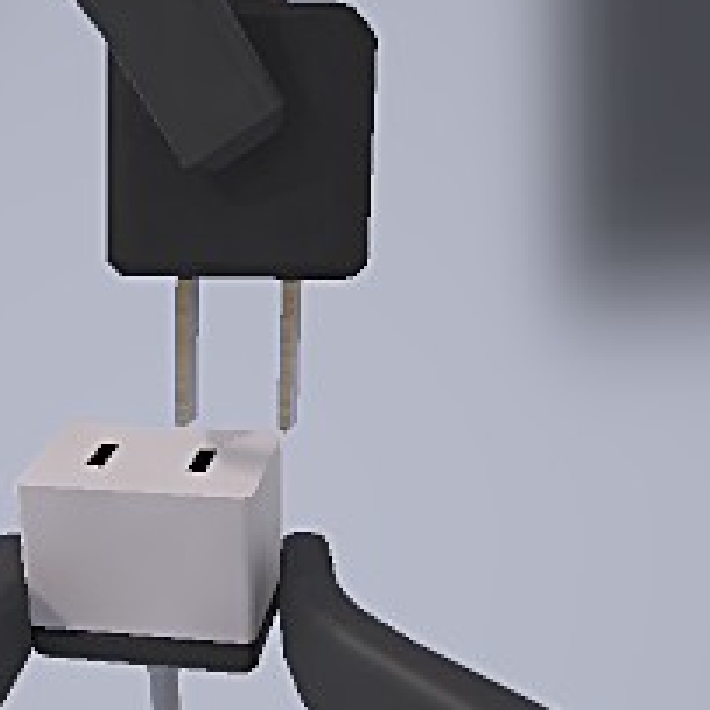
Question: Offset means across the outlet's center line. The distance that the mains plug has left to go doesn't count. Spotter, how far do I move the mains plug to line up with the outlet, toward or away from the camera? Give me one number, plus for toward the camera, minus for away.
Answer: +2.0 mm
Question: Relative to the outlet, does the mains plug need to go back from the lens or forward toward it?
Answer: Forward toward the lens, 2.0 mm.
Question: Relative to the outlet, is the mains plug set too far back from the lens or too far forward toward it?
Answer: Too far back from the lens, 2.0 mm.
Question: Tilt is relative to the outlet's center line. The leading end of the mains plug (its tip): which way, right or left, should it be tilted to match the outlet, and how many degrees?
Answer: Right, 3°
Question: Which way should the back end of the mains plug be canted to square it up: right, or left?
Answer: It should be canted left.
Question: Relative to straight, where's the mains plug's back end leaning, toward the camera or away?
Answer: It's leaning away from the camera.
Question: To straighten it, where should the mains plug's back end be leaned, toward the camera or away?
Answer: It should be leaned toward the camera.
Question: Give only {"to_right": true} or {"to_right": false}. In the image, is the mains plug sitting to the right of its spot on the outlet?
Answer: {"to_right": true}
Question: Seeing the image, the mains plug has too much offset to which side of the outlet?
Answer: The right
